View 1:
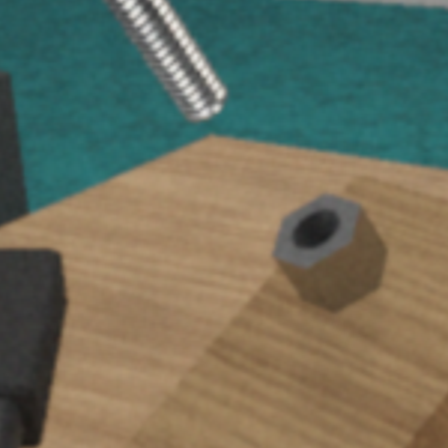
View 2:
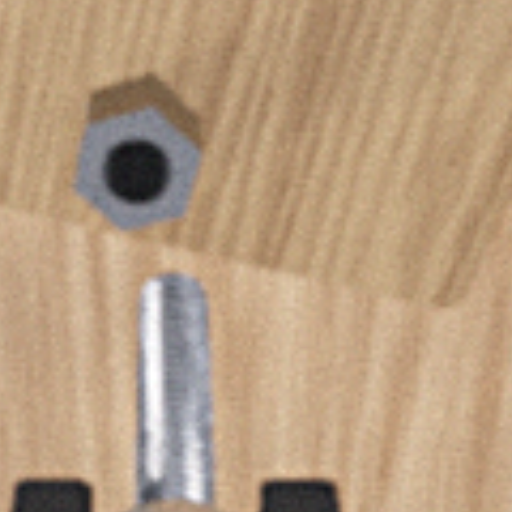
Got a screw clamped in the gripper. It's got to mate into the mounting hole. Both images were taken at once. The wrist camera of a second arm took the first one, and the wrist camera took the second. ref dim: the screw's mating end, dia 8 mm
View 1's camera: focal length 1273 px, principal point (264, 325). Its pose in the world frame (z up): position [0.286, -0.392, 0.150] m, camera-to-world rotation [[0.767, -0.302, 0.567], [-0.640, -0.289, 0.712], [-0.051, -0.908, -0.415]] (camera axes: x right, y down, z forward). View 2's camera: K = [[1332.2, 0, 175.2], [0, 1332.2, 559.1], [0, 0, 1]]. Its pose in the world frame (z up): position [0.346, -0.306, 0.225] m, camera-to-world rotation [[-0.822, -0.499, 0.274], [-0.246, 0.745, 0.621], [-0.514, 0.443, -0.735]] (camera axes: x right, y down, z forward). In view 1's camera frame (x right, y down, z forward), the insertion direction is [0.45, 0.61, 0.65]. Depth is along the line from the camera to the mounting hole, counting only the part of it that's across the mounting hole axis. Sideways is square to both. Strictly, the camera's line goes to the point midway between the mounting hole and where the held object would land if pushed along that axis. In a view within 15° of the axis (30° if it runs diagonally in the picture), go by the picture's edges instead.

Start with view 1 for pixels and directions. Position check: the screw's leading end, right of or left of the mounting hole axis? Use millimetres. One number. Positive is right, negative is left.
-3.8
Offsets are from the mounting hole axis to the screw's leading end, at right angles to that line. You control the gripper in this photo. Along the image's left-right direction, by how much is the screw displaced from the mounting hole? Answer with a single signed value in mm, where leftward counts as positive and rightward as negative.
+3.8 mm
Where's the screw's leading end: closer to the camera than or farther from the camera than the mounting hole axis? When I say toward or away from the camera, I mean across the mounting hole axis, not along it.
Closer
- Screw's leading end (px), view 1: (206, 104)
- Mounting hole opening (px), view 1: (315, 229)
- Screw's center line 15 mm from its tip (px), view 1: (157, 32)
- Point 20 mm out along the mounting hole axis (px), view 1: (265, 150)
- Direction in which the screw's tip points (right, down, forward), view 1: [0.46, 0.61, 0.64]
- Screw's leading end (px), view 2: (173, 299)
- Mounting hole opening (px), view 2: (137, 171)
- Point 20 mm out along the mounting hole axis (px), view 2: (133, 238)
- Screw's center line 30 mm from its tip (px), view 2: (174, 453)
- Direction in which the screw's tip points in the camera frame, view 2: [0.00, -0.65, 0.76]
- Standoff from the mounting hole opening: 35.7 mm
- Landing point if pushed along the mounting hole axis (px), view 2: (174, 171)
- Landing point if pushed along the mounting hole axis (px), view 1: (303, 251)
